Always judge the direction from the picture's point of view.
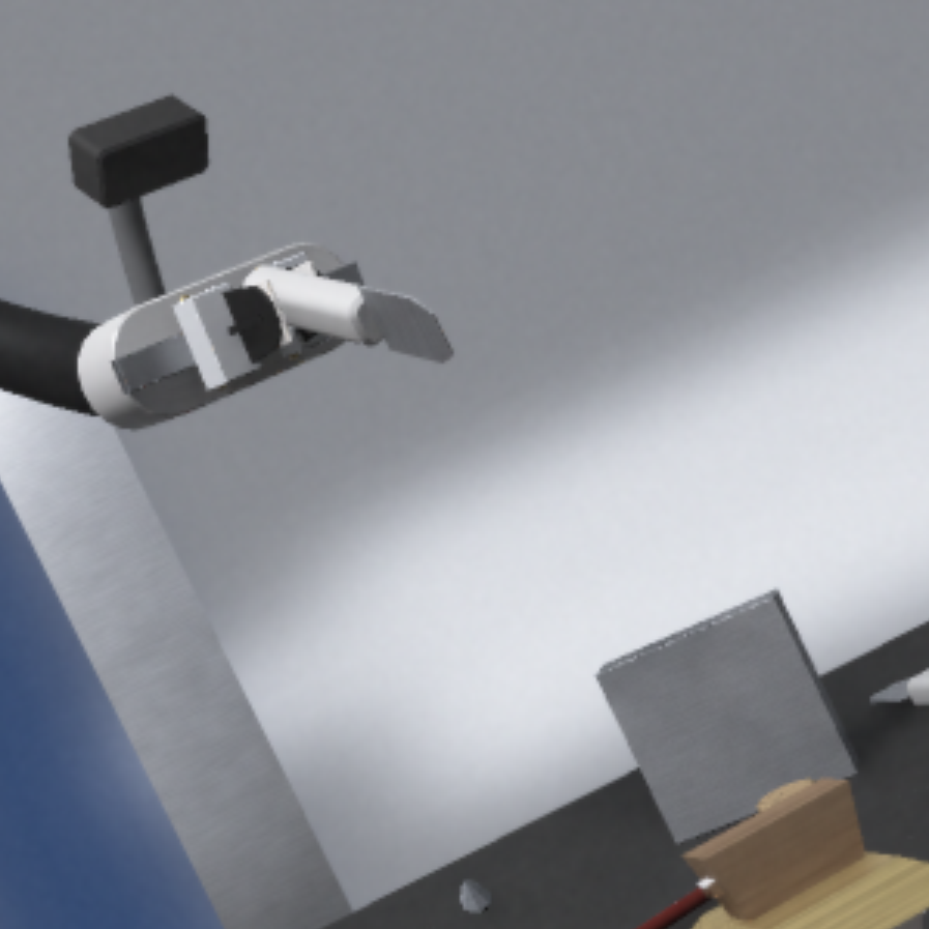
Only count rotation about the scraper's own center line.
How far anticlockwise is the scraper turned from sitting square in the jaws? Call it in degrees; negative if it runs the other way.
17.8
